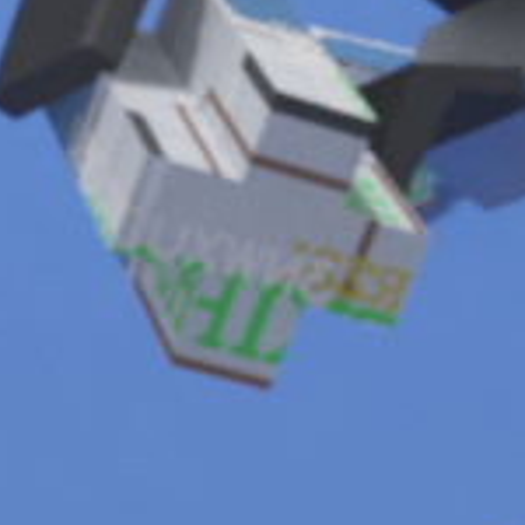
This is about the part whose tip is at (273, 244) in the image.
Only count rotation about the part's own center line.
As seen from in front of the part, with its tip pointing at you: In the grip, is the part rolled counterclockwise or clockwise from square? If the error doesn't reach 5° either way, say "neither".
counterclockwise
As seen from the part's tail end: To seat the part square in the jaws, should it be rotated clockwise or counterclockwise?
counterclockwise
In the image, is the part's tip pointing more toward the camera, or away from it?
toward
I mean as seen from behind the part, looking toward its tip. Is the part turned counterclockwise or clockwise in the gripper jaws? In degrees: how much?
17° clockwise
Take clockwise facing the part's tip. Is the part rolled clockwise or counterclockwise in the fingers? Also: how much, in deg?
17° counterclockwise
